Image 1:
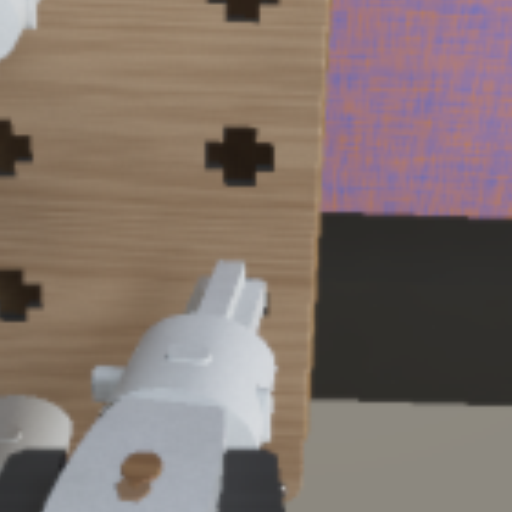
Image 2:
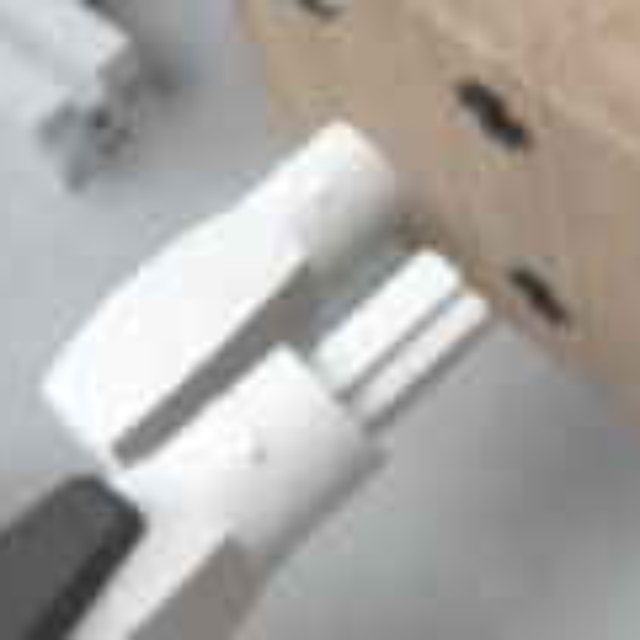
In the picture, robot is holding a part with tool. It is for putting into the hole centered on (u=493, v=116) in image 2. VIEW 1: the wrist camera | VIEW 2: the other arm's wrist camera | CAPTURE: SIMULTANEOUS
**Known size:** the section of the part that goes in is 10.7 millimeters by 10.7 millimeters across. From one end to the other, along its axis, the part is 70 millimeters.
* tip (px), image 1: [232, 289]
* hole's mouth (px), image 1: [239, 156]
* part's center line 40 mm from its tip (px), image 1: [165, 471]
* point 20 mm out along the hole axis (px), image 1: [232, 226]
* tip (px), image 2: [463, 287]
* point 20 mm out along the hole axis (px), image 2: [373, 232]
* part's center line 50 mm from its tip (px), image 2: [112, 610]
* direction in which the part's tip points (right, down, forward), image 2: [0.72, -0.66, 0.22]
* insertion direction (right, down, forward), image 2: [0.64, -0.65, 0.40]
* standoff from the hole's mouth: 1.89 cm
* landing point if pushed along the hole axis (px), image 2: [576, 173]
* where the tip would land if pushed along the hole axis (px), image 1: [239, 218]

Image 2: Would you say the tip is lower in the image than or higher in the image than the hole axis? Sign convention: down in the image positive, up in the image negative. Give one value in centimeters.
+1.14

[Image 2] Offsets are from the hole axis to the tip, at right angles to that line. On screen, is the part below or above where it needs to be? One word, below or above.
below

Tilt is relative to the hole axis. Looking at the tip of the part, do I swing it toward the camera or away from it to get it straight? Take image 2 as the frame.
Away

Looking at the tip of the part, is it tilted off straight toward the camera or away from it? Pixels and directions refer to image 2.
Toward

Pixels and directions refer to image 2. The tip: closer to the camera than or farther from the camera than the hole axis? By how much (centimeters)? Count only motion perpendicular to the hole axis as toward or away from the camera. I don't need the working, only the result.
closer, 0.65 cm

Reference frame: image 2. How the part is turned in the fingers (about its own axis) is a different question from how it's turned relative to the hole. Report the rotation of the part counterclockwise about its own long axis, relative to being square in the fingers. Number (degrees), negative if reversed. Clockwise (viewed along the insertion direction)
-1
